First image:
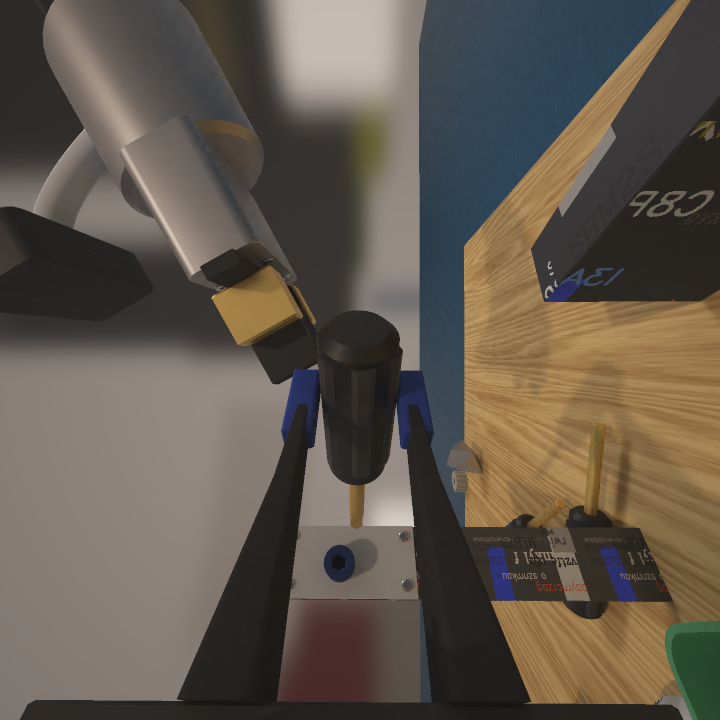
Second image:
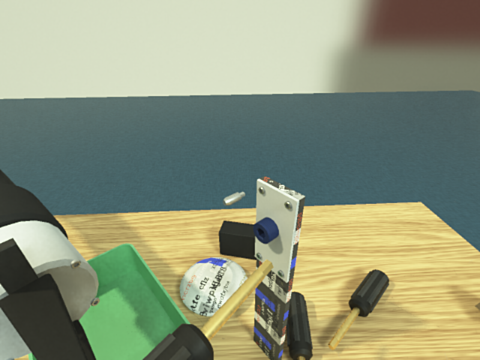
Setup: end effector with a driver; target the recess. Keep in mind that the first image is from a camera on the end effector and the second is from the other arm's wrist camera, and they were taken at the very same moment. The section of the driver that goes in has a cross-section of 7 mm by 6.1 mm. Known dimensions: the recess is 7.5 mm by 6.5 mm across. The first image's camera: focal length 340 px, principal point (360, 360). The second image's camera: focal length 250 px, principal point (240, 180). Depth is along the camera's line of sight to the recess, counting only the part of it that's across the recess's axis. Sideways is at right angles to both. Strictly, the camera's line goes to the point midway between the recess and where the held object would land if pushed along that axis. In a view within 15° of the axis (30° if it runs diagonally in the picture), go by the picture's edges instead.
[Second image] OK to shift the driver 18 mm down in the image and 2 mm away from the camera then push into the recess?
No. That move goes the wrong way. Tilt the driver's rear end 8 degrees up in the image and 4 degrees away from the camera, pivoting on its tip. Move the driver 18 mm up in the image and 2 mm away from the camera. Then slide it straight in.

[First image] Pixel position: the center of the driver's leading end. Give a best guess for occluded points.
(356, 522)

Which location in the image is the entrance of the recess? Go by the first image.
(339, 561)

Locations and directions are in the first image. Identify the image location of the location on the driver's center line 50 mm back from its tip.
(357, 471)

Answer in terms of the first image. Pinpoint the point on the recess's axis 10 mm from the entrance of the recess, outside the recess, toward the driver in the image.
(337, 558)

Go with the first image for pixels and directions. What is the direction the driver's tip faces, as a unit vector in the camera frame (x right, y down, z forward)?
[-0.01, 0.74, 0.67]

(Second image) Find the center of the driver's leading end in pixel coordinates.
(269, 263)

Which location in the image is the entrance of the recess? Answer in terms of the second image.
(260, 233)

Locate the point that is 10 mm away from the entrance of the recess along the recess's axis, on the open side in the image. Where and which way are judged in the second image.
(249, 240)

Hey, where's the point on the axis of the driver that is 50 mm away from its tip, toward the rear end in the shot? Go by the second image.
(212, 326)

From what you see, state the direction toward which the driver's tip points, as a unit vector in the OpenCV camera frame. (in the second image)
[0.64, -0.40, 0.65]

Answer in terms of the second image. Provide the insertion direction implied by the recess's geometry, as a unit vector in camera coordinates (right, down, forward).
[0.76, -0.33, 0.56]

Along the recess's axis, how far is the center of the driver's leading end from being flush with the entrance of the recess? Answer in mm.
8 mm

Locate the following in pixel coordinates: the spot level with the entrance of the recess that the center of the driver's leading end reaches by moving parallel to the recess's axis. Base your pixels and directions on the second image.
(278, 257)

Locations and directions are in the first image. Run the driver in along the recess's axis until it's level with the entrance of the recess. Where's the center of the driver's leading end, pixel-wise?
(356, 526)
